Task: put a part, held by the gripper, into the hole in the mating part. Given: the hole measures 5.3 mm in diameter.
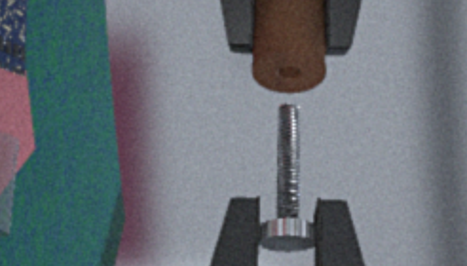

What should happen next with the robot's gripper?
It's lined up and straight, so slide it straight in.
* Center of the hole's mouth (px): [288, 73]
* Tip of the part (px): [288, 107]
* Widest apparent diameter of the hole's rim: 22 px
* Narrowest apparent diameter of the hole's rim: 12 px
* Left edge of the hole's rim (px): [277, 73]
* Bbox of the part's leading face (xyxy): [278, 102, 299, 113]
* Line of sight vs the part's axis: 59 degrees
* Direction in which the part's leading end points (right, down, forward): [0.02, -0.82, 0.58]
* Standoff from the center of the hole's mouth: 10 mm
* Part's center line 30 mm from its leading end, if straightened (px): [287, 232]
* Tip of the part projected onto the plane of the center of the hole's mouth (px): [289, 73]
